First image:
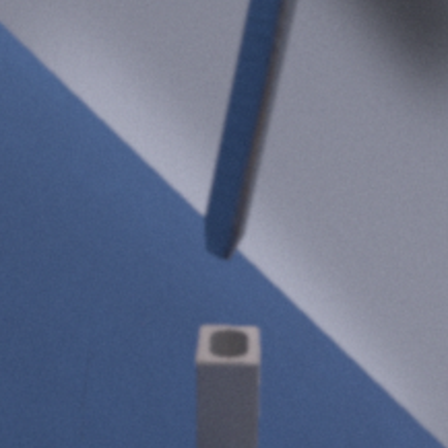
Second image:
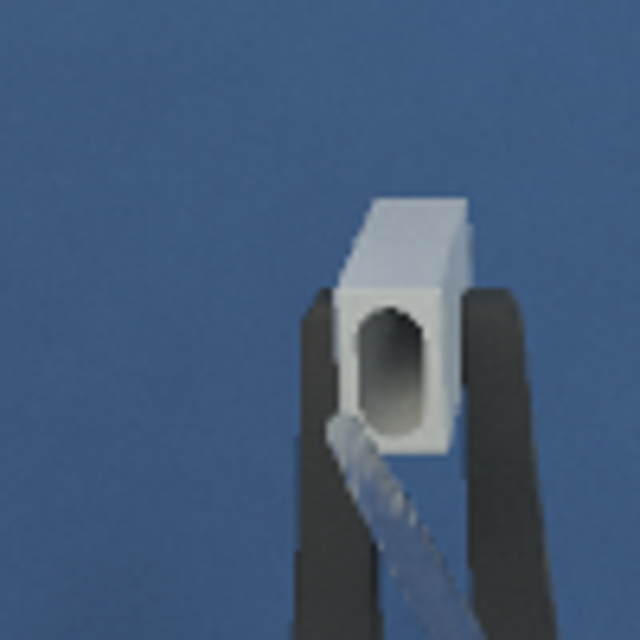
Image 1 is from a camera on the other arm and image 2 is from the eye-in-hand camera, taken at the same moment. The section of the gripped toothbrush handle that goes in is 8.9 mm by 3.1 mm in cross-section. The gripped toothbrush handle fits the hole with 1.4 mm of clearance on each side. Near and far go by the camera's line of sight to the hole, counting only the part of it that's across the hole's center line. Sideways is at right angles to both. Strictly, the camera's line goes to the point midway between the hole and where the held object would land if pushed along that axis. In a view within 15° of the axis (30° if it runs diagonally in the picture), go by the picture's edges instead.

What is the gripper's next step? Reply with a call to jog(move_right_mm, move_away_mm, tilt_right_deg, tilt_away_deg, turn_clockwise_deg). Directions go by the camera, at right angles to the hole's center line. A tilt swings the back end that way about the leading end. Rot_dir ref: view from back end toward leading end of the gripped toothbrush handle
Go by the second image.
jog(0.6, -3.1, -9, 9, 29)
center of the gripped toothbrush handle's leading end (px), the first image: (217, 255)
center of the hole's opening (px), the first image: (228, 343)
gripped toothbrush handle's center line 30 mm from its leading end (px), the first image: (267, 25)
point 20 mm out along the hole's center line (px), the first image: (230, 211)
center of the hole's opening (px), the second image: (391, 373)
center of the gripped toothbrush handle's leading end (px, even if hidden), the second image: (358, 451)
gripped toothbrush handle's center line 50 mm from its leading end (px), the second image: (438, 604)
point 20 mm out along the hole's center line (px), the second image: (370, 439)
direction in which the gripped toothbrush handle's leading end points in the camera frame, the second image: [-0.25, -0.29, 0.92]
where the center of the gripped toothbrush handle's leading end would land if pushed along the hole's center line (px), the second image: (374, 403)
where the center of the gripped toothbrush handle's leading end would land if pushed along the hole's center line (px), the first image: (217, 349)
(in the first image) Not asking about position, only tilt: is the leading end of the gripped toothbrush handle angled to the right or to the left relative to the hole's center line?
left
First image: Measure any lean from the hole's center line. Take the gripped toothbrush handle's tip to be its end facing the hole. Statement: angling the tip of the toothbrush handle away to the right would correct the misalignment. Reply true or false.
true
